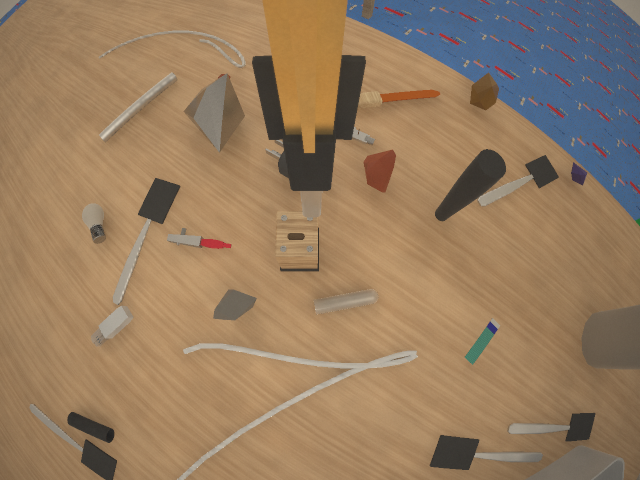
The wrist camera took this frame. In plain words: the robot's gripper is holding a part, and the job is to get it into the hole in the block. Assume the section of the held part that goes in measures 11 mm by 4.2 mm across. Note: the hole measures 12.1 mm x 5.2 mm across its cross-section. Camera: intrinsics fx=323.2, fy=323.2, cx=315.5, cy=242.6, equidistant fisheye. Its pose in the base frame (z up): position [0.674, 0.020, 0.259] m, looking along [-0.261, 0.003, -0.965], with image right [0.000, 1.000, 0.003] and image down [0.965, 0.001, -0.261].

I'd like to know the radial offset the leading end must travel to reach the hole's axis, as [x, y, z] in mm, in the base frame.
[4.9, -11.1, 0.0]
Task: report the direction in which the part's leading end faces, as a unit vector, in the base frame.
[0.00, 0.00, -1.00]
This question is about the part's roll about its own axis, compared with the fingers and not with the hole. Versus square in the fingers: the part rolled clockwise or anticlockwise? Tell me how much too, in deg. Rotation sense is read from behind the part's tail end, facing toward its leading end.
0 deg
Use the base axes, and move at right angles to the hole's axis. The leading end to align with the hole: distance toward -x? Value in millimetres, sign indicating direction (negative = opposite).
-4.9
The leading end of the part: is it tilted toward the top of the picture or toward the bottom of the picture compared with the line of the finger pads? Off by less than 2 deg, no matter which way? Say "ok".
ok
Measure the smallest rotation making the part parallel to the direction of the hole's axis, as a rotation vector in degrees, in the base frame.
[0, 0, 0]
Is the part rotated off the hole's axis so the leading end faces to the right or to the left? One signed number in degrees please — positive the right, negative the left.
0
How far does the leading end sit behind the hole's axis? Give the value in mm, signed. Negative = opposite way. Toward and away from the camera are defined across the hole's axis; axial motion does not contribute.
3.6
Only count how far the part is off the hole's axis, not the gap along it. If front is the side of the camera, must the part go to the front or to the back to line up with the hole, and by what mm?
To the front, 3.6 mm.
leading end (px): (311, 215)
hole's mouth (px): (295, 236)
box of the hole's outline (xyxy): [287, 232, 304, 240]
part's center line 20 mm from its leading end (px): (311, 203)
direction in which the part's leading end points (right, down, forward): [-0.01, 0.26, 0.97]
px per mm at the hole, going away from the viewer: 1.4
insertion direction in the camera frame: [0.00, 0.26, 0.97]
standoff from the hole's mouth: 27.9 mm
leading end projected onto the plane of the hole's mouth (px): (312, 229)
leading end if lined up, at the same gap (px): (293, 223)
